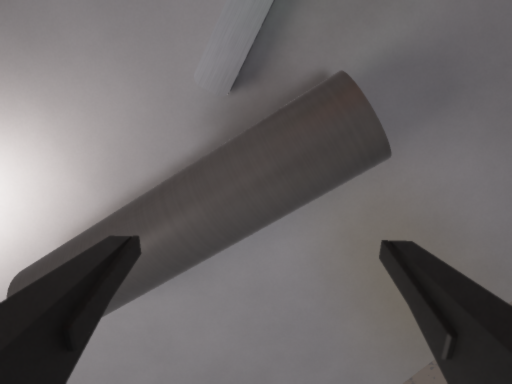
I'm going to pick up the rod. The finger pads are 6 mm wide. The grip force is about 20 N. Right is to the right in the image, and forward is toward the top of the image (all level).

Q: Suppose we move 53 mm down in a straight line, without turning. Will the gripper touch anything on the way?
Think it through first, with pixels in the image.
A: Path of the gripper's tip: (259, 246) to (260, 185)
Height above the table: 82 mm to 28 mm
After 46 mm, a finger hits the rod at (178, 195).
Answer: Yes
